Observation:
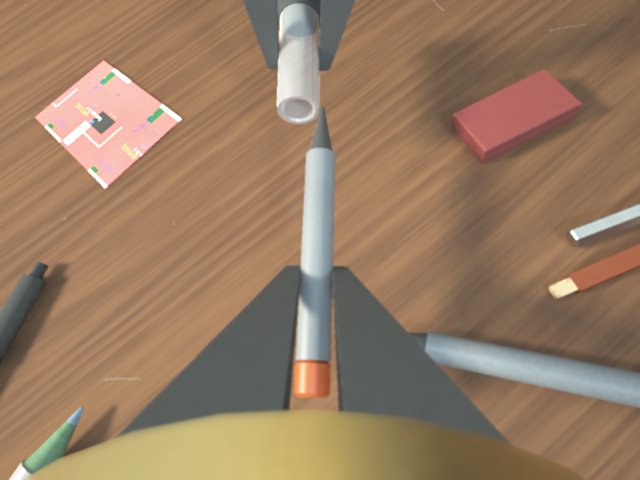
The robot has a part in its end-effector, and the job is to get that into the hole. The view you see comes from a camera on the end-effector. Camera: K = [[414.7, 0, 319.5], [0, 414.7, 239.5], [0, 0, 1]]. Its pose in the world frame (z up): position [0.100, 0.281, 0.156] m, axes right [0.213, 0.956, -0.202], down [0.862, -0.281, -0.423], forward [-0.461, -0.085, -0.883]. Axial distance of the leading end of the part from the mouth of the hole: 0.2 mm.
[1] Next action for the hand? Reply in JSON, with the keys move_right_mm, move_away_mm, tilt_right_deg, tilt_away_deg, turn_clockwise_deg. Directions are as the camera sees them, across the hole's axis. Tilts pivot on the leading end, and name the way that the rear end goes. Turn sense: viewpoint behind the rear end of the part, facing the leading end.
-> {"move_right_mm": -9.1, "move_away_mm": 2.6, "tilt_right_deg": 2, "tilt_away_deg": -1, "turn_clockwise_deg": 0}

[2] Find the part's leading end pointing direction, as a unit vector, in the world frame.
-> [-0.96, 0.27, 0.09]

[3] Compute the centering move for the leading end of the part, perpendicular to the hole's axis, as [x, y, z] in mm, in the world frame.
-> [-2.2, -9.2, -0.5]

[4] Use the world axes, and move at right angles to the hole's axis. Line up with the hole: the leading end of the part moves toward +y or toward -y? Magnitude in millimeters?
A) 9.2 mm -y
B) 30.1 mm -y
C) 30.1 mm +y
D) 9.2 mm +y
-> A
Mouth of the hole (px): [298, 110]
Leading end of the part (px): [322, 106]
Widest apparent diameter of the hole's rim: 31 px
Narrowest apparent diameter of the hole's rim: 20 px
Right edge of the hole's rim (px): [313, 110]
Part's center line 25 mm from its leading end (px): [320, 166]
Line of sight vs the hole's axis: 51.8°
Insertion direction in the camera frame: [-0.01, -0.93, 0.36]
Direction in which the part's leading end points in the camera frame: [0.03, -0.94, 0.34]
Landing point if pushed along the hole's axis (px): [322, 106]
